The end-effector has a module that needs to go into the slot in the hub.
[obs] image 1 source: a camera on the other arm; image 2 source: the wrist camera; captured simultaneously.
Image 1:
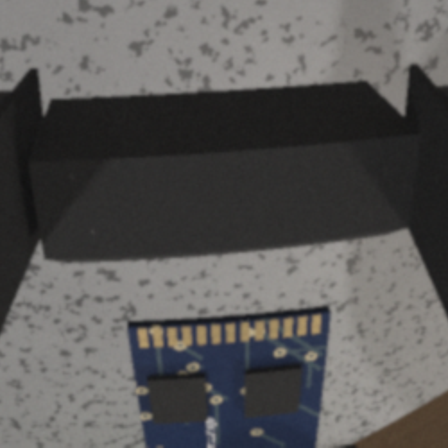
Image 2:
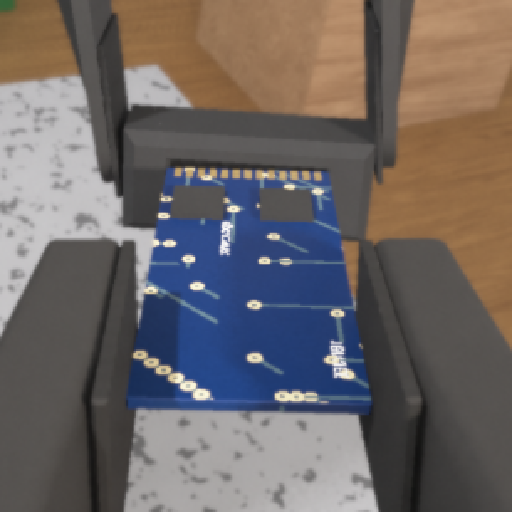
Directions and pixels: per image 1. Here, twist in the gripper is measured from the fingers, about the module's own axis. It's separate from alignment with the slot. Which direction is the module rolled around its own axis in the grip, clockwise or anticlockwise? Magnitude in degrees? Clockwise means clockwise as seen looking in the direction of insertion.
clockwise, 1.0°
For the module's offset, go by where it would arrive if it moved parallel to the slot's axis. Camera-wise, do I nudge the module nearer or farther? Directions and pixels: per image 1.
farther
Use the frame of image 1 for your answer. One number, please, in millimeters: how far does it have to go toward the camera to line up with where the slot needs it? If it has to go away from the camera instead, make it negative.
-5 mm
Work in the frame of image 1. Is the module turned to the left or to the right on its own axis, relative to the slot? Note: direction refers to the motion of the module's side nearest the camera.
left
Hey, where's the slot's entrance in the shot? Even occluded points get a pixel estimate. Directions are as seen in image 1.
(225,236)
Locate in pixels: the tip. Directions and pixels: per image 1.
(229,318)
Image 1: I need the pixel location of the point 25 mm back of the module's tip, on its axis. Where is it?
(231,428)
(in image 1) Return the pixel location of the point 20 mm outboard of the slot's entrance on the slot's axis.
(227,342)
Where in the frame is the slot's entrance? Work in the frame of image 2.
(247,173)
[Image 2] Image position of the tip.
(247,173)
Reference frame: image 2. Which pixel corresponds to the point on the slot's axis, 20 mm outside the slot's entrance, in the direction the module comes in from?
(246,220)
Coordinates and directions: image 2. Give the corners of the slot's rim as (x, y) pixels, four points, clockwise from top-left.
(169,161), (326,171), (325,184), (168,174)
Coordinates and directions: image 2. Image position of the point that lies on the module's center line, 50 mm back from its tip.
(248,326)
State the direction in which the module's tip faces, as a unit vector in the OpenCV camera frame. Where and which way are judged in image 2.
[0.00, -0.36, 0.93]
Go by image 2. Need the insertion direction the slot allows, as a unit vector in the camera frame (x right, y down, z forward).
[0.01, -0.37, 0.93]
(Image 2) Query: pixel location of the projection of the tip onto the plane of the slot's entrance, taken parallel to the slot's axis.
(248,150)
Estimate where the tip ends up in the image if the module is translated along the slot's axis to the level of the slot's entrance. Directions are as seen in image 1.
(229,256)
